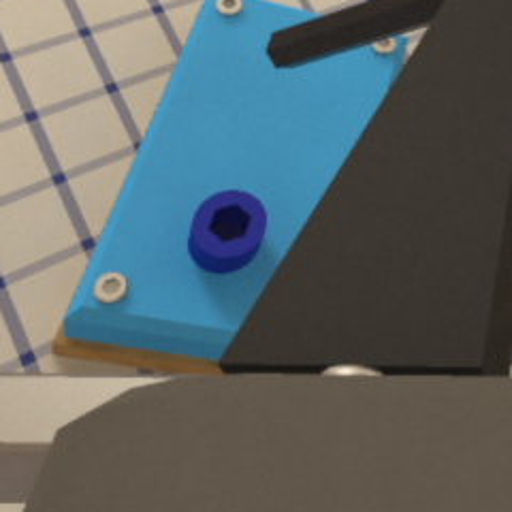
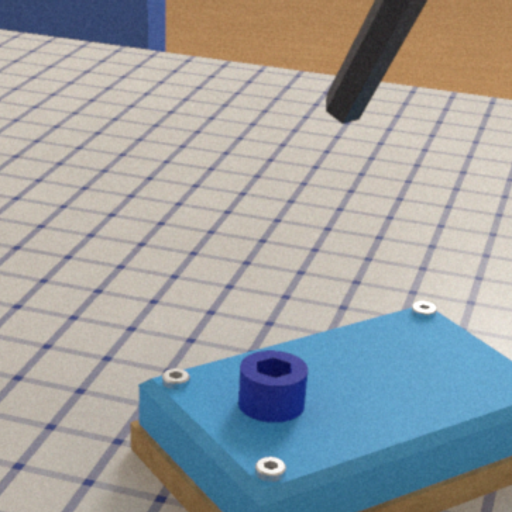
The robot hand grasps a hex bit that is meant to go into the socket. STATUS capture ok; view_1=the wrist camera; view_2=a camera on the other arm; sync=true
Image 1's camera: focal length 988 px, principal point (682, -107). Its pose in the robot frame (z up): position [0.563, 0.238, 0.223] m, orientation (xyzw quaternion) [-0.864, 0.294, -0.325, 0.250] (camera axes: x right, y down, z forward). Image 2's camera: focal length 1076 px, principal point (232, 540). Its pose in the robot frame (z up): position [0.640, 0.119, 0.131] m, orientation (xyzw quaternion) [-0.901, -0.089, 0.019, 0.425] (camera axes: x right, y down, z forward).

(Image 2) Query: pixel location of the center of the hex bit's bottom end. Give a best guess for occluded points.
(341, 108)
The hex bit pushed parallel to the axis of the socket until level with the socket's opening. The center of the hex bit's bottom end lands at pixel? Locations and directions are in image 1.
(246, 174)
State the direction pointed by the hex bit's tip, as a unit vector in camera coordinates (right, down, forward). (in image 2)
[-0.26, 0.29, 0.92]
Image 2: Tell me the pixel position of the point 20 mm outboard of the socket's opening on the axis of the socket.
(281, 269)
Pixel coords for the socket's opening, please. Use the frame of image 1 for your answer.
(230, 222)
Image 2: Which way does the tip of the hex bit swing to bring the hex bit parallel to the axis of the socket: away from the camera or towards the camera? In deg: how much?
31° towards
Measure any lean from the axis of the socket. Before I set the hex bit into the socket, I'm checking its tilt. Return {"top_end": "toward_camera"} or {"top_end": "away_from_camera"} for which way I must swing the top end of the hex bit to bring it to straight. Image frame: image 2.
{"top_end": "away_from_camera"}
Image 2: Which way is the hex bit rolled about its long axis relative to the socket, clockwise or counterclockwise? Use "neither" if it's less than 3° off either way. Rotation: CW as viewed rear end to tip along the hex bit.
neither
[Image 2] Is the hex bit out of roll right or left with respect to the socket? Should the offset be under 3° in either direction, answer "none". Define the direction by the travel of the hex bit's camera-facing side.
none
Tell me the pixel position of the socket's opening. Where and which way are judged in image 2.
(274, 367)
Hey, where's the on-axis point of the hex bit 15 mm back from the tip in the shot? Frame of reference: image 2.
(377, 44)
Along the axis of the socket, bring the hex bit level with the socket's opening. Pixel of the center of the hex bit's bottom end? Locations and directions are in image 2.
(316, 355)
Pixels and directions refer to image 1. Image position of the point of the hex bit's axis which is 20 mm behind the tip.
(369, 22)
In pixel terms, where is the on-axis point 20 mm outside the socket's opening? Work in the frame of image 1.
(242, 176)
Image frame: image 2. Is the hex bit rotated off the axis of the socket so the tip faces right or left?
Left
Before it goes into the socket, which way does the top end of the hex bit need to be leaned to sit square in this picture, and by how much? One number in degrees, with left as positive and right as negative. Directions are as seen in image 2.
16°
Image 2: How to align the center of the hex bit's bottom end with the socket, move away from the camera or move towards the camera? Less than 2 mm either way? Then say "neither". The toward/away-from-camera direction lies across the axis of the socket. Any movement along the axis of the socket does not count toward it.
Towards
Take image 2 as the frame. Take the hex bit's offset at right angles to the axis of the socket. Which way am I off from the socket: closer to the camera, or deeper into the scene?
Deeper into the scene.
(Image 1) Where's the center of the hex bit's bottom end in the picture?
(281, 50)
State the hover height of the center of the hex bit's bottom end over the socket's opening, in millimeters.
46.5
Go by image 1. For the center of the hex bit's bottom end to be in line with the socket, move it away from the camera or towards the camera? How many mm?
9.8 mm towards
